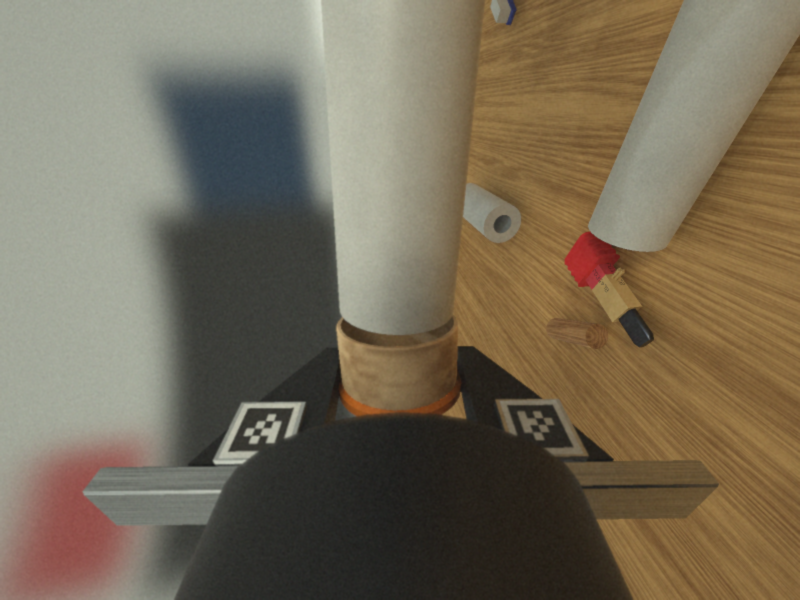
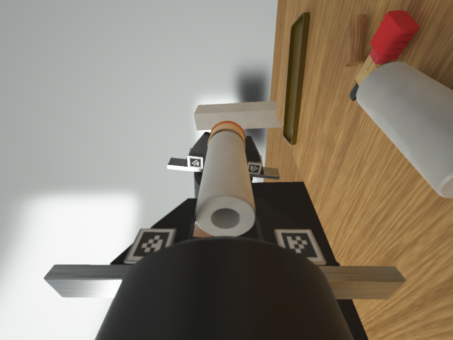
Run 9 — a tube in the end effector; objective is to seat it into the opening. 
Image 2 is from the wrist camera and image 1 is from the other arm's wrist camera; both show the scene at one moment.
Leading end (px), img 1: (396, 306)
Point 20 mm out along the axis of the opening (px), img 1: (394, 257)
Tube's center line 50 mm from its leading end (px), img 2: (225, 177)
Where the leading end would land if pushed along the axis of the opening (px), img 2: (226, 146)
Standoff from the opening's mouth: 4.8 mm
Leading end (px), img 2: (226, 148)
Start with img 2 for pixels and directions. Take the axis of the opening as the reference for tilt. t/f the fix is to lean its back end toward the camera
true
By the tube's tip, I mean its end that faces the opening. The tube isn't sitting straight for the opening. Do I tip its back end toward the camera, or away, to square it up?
Toward
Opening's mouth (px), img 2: (226, 146)
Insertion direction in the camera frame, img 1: [0.03, 0.94, 0.33]
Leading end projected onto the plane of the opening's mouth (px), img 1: (397, 320)
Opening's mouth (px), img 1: (397, 320)
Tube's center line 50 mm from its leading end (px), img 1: (400, 122)
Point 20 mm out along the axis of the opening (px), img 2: (225, 154)
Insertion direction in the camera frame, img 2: [0.05, -0.46, 0.89]
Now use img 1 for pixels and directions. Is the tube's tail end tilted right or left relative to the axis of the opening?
Right
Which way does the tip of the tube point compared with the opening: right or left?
Left
